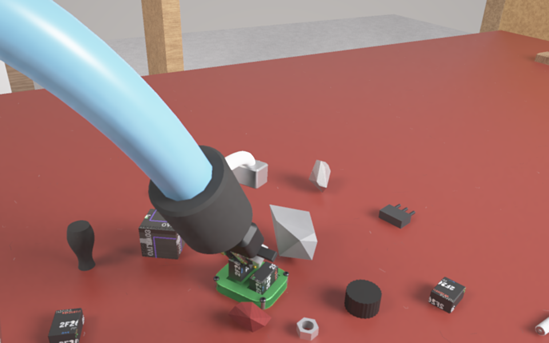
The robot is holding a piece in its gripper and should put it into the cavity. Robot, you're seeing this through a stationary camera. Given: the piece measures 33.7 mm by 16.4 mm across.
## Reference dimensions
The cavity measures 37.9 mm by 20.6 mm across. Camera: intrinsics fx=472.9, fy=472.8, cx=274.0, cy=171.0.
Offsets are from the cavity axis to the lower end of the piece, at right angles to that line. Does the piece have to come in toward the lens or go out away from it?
out

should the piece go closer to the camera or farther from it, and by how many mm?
farther from the camera, 3.2 mm

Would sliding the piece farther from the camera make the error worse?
No
